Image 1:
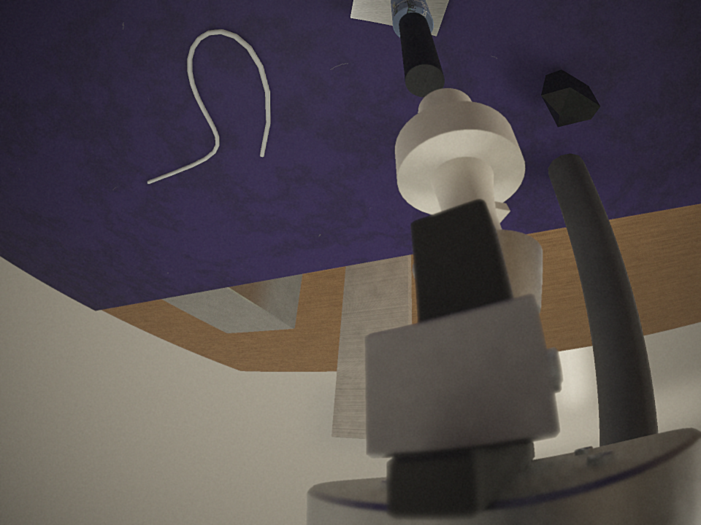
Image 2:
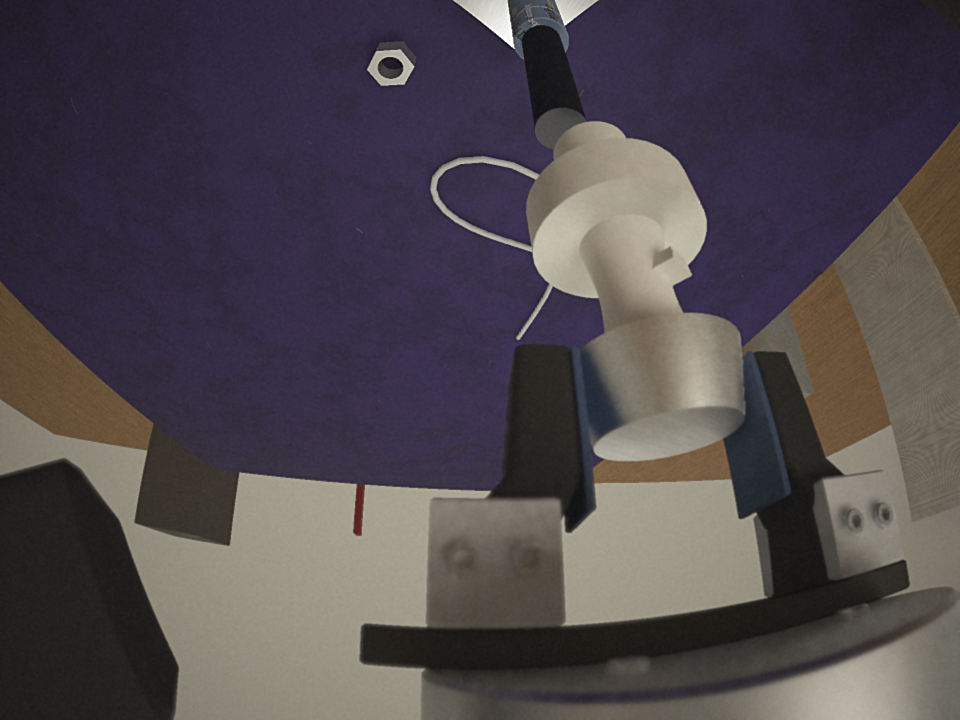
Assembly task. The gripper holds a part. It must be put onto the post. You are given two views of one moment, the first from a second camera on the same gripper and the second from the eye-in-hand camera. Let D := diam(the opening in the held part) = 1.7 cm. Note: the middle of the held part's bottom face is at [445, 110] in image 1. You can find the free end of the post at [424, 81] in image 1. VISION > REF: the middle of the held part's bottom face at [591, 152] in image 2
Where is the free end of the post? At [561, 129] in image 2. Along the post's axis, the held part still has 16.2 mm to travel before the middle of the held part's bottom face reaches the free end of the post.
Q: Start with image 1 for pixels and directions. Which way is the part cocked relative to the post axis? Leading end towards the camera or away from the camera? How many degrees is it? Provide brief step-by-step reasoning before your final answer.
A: If it were straight, the part would be seen about 36° from end-on
It's seen about 39° from end-on
Its rear end leans 39 - 36 = 3° away from the camera, so its leading end points towards the camera
Final answer: Towards, 3°
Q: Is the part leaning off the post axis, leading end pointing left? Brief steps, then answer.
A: Leading end at [445, 110]
30 mm back along its center line: [460, 168]
If it were straight, that would be at [457, 166]
The difference has a component of 2.5 px right
At about 3.19 px/mm, that's 2.5 / 3.19 = 0.8 mm
Its rear end leans asin(0.8 / 30) = 2° that way, so its leading end points left
Final answer: Yes
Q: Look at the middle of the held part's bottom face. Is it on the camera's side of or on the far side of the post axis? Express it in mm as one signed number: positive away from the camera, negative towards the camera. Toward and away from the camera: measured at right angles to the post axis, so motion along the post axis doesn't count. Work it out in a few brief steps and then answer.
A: Image 1: leading end at [445, 110], post at [424, 81]
Image 2: leading end at [591, 152], post at [561, 129]
Let g be the gap along the axis, d the offset away from image 1's camera, and s the offset to the right in image 1
s ≈ 5.6 mm
In image 1 it looks 11.7 mm out along the axis: 0.51 g + 0.86 d - 0.03 s = 11.7
In image 2 it looks 6.6 mm across the axis (right is positive): 0.86 d + 0.52 s = 6.6
Solving: g = 16.0 mm, d = 4.3 mm
Final answer: 4.3
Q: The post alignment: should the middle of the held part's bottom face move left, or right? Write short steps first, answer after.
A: Leading end at [445, 110], post at [424, 81]
Gap along the axis ≈ 16.2 mm
Pushed straight on, it lands at [440, 88]
Its miss has a component of 13.9 px right
Scale that way ≈ 2.49 px/mm
Offset = 13.9 / 2.49 = 5.6 mm
Final answer: Left
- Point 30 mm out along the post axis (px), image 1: [432, 125]
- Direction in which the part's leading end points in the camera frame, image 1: [0.03, -0.89, 0.45]
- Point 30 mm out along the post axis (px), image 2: [574, 196]
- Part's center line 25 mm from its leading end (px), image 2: [612, 216]
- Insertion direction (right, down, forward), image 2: [0.00, -0.89, 0.45]
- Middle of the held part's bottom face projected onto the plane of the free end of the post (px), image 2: [582, 119]
